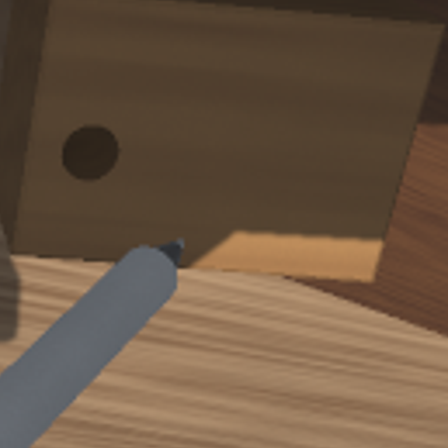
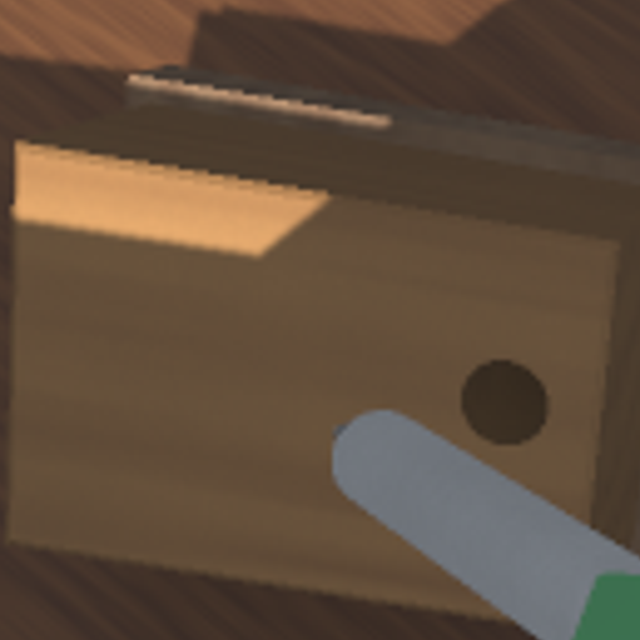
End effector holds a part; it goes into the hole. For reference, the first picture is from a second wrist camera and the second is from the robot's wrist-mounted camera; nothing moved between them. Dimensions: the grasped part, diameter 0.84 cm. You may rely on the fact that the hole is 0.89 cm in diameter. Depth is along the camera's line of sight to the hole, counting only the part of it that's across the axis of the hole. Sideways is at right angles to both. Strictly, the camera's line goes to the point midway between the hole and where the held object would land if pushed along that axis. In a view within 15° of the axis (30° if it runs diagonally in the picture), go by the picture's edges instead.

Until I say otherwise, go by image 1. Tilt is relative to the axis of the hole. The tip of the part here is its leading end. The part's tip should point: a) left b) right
a

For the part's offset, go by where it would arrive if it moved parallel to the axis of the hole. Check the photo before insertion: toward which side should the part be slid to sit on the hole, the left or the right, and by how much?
The left, 5.4 mm

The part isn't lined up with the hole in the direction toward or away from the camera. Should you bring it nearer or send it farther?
Nearer

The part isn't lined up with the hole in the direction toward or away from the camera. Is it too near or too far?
Too far
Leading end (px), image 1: (181, 242)
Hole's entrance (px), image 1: (90, 153)
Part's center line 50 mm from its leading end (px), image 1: (29, 395)
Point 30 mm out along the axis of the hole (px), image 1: (125, 222)
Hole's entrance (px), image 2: (504, 403)
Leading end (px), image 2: (338, 430)
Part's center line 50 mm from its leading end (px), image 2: (540, 566)
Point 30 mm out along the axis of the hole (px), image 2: (430, 481)
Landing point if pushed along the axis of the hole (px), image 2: (419, 362)
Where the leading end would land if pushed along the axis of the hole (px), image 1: (143, 175)
